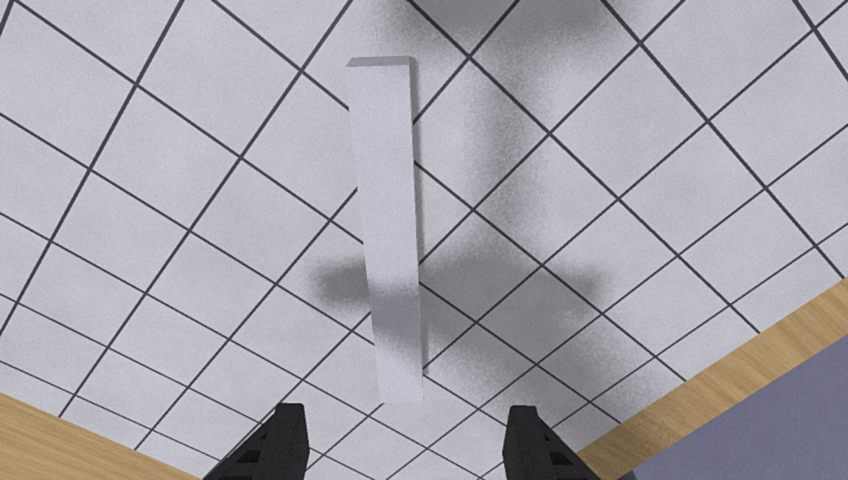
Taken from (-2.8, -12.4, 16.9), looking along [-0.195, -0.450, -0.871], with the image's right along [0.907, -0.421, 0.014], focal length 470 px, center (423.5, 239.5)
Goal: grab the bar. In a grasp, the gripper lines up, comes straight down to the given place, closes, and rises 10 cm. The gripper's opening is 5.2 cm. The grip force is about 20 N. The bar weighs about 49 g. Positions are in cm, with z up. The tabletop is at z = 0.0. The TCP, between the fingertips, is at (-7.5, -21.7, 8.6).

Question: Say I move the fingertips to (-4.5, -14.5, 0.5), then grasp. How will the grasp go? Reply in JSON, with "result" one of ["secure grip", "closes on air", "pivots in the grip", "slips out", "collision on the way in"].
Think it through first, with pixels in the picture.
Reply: Open fingertips: (319, 62) and (476, 67)
Their height above the table: 0.5 cm
Way in: clear.
The fingers overlap it by 1.5 cm from their tips.
Width at the pads: 1.9 cm
Once gripped, the pads press on it head-on.
Weight: about 49 g
Center of mass: (392, 254), 6.9 cm horizontally from the middle of where it's gripped
The pads can hold that.
Answer: {"result": "secure grip"}
